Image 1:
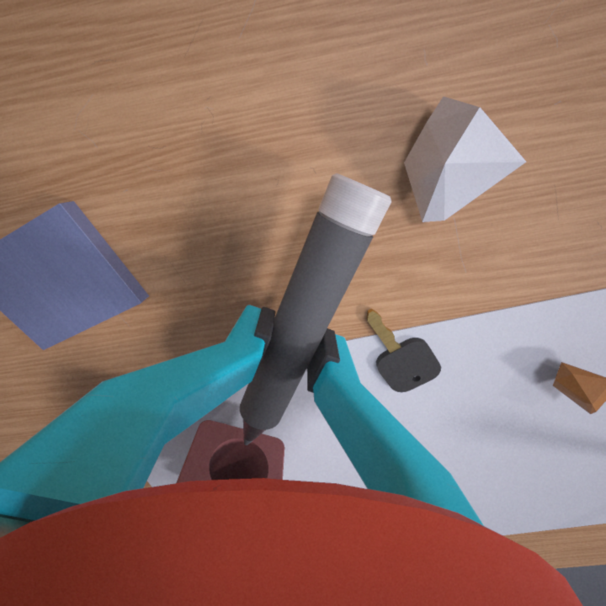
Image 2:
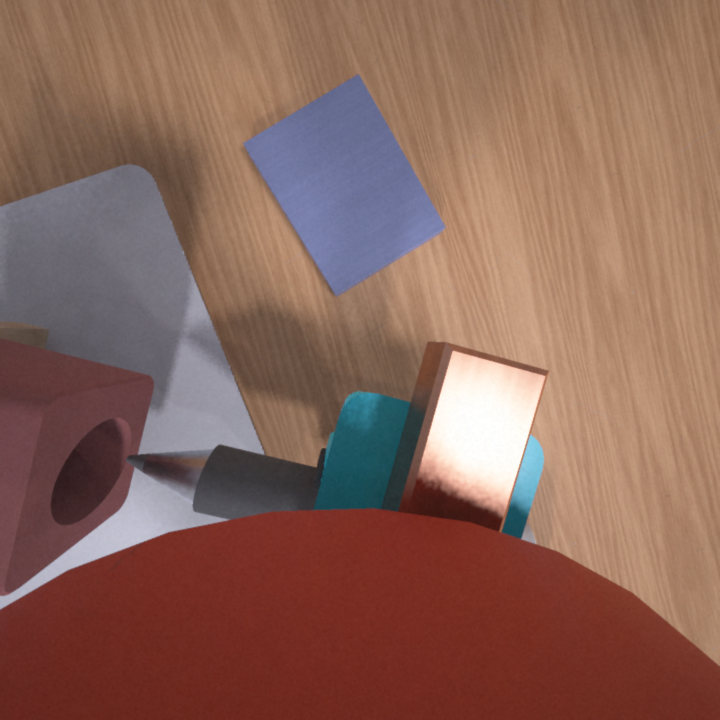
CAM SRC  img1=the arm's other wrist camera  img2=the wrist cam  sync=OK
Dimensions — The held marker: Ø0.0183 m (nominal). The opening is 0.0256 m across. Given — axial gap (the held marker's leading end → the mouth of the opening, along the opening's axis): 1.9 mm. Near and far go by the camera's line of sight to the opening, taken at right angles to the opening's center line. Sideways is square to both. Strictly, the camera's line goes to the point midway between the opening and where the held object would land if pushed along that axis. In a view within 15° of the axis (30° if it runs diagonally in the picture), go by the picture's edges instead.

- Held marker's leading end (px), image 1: (246, 443)
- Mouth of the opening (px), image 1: (239, 465)
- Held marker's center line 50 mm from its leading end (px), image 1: (283, 361)
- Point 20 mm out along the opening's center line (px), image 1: (253, 436)
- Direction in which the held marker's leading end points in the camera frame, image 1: [-0.37, 0.83, 0.42]
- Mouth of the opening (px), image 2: (96, 468)
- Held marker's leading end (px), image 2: (128, 458)
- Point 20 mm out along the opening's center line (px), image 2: (178, 487)
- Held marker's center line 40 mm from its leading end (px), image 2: (270, 491)
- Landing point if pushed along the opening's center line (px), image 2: (121, 456)
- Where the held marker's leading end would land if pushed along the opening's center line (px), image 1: (244, 446)
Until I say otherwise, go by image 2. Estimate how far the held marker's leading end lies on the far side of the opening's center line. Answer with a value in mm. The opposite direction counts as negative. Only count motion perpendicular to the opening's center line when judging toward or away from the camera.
8.5
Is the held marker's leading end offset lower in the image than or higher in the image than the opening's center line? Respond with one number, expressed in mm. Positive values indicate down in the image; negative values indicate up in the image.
-4.0
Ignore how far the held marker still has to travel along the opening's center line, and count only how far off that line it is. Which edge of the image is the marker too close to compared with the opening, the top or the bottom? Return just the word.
top
